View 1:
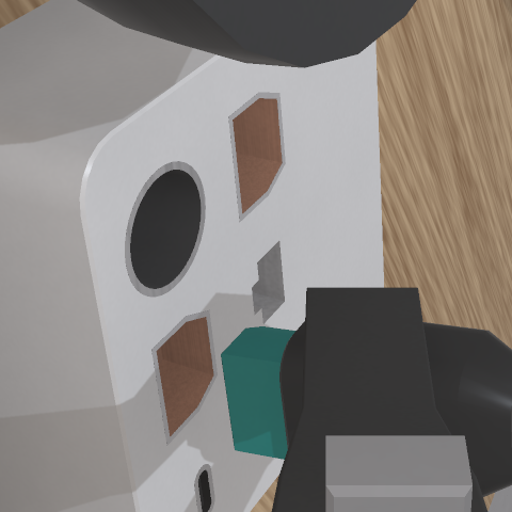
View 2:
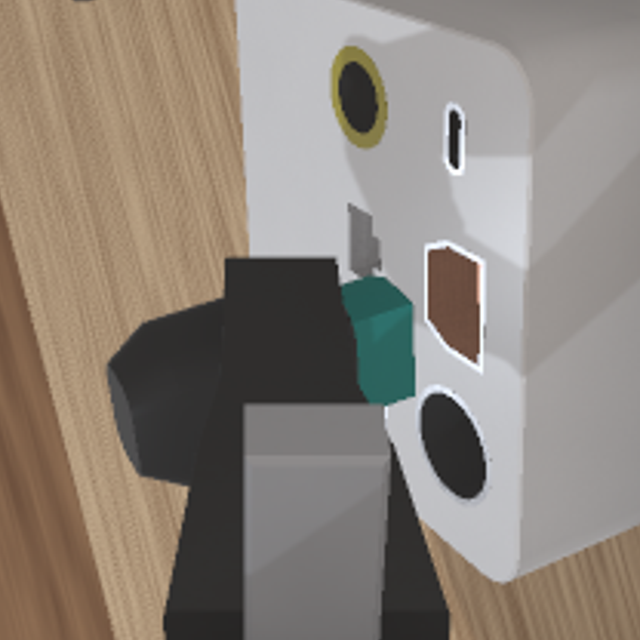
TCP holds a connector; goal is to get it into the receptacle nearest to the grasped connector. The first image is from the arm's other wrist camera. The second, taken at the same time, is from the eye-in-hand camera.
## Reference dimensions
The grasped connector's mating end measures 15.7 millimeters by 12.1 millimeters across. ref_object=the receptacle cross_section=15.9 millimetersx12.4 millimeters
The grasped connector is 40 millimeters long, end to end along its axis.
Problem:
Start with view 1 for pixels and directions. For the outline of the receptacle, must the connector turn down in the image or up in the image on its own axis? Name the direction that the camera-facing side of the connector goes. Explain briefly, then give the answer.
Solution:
Across its tip, its midline runs from [240, 332] to [252, 426]
Matched to the receptacle, that would run from [237, 335] to [255, 423]
So it's rolled about 6° up in the image
Answer: down
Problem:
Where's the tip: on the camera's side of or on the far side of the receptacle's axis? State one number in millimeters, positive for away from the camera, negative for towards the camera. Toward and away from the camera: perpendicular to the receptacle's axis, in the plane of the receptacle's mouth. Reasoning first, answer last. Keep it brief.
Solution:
View 1: tip at [246, 380], receptacle at [187, 370]
View 2: tip at [393, 327], receptacle at [453, 300]
Let g be the gap along the axis, d the offset away from view 1's camera, and s the offset downward in view 1
s ≈ -1.2 mm
In view 1 it looks 8.4 mm out along the axis: 0.87 g + 0.49 d = 8.4
In view 2 it looks 1.2 mm across the axis (down is positive): -0.97 d - 0.23 s = 1.2
Solving: g = 10.2 mm, d = -1.0 mm
Answer: -1.0
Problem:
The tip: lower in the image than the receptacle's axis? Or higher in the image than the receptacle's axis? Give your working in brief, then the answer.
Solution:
Tip at [246, 380], receptacle at [187, 370]
Gap along the axis ≈ 10.3 mm
Pushed straight in, it lands at [186, 361]
Its miss has a component of 8.1 px up in the image
Scale that way ≈ 6.94 px/mm
Offset = 8.1 / 6.94 = 1.2 mm
Answer: higher
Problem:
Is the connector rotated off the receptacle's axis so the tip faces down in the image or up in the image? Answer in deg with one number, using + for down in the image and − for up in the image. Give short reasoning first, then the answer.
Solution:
Tip at [246, 380]
30 mm back along its center line: [447, 411]
If it were straight, that would be at [441, 440]
The difference has a component of 29.7 px up in the image
At about 7.65 px/mm, that's 29.7 / 7.65 = 3.9 mm
Its back end leans asin(3.9 / 30) = 7° that way, so its tip points down in the image
Answer: 7
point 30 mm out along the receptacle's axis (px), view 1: [371, 428]
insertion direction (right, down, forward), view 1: [-0.88, -0.21, 0.42]
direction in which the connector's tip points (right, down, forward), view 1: [-0.91, -0.09, 0.40]
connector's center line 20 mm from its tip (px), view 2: [263, 371]
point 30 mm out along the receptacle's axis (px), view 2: [270, 355]
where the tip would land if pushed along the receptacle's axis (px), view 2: [452, 309]
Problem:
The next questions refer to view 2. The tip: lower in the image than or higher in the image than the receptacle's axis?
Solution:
lower
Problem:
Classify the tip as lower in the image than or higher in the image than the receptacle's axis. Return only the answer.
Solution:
lower
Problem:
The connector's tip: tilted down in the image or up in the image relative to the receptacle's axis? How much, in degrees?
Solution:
1° up
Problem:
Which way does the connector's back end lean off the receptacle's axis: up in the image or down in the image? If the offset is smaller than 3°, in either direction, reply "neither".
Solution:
neither
